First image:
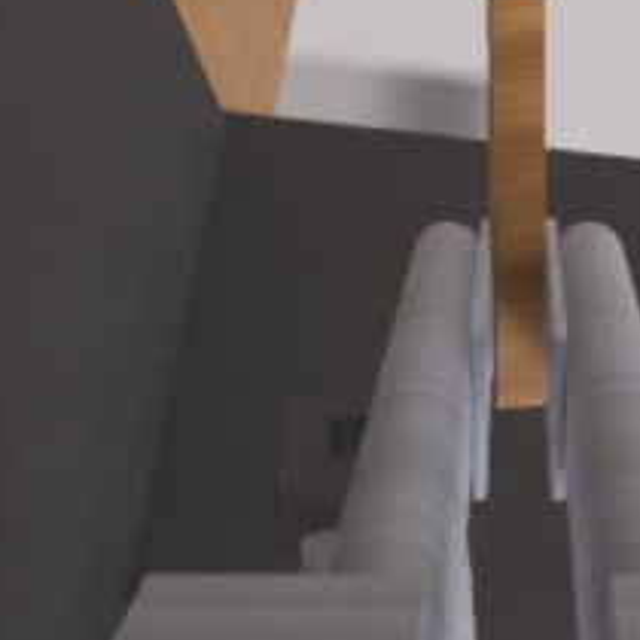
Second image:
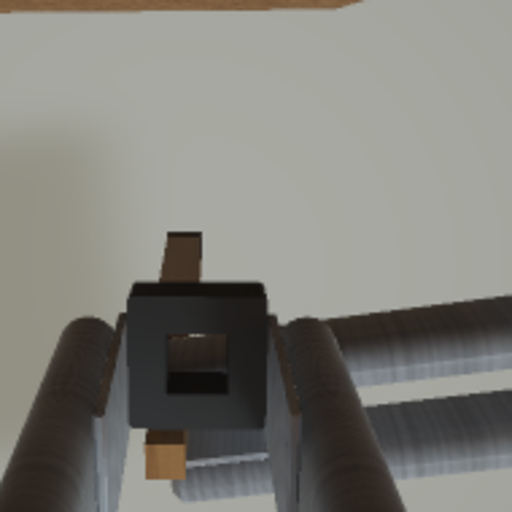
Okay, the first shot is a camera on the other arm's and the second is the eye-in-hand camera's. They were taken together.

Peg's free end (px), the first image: x=518, y=394
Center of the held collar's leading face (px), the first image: x=363, y=433
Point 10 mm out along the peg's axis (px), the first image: x=518, y=450
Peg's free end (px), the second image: x=165, y=462
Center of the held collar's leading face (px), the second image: x=198, y=344
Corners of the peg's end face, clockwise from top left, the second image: x=144, y=444, x=184, y=444, x=185, y=479, x=146, y=480
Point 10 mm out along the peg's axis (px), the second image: x=162, y=489
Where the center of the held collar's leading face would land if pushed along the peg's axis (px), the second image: x=198, y=342
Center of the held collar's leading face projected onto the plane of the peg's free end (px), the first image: x=362, y=429

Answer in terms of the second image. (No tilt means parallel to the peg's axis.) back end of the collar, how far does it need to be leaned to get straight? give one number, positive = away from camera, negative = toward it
+2°

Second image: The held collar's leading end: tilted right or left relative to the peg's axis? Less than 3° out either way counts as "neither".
neither

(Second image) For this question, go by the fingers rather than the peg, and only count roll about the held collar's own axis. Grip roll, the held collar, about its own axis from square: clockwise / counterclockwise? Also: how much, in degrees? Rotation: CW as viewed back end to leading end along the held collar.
0°

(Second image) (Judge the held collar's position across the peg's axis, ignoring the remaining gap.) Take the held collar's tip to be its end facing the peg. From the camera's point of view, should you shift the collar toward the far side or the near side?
The far side

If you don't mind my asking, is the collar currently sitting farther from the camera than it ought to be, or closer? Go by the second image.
closer
